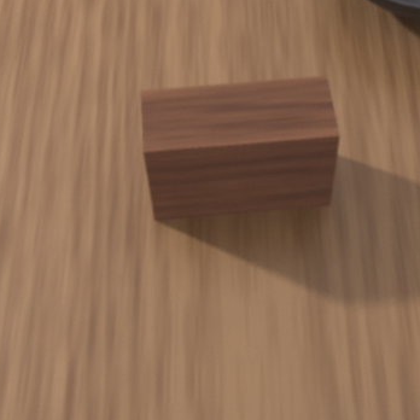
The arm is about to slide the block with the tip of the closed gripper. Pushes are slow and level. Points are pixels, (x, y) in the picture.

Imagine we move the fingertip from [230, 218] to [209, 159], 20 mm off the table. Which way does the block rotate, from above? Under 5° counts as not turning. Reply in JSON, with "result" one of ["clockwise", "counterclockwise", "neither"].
{"result": "clockwise"}
